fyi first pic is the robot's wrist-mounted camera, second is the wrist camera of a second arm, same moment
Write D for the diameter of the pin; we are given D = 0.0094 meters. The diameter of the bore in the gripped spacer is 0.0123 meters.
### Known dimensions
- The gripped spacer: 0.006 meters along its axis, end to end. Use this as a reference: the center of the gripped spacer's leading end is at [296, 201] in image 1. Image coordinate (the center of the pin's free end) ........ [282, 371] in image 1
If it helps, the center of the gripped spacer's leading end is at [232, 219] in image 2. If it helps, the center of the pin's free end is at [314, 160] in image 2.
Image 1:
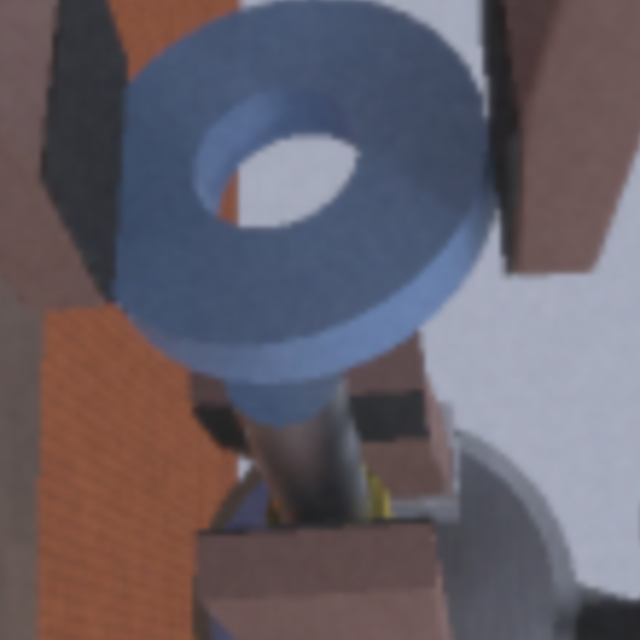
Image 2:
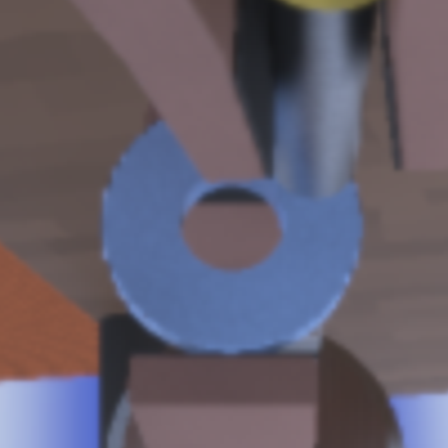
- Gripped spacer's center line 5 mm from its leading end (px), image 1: [278, 163]
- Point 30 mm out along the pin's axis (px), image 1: [220, 168]
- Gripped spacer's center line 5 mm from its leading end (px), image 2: [231, 231]
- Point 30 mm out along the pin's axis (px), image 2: [308, 266]
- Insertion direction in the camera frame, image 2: [0.10, -0.38, -0.92]
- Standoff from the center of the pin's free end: 10.2 mm
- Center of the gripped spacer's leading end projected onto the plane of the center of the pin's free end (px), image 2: [228, 179]
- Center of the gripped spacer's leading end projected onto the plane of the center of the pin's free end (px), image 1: [310, 265]
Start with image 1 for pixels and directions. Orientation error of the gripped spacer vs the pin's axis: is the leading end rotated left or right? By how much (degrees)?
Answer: Right, 8 deg
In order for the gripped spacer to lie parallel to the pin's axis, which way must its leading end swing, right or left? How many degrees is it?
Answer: Left, 8 deg
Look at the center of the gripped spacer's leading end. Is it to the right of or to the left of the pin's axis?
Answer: Right
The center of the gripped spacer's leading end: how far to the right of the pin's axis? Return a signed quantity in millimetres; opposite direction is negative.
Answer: 4.4
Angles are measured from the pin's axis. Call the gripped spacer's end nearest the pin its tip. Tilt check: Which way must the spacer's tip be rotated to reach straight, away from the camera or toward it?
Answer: The tip must be rotated 5° away from the camera.
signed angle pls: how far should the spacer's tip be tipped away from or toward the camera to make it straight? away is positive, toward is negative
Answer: +5°
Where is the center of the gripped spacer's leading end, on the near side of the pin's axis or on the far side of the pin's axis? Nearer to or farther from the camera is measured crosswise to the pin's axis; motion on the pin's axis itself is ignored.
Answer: Far side
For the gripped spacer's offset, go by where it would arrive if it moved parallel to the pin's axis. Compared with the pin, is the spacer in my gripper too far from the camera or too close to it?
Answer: It's too far from the camera.
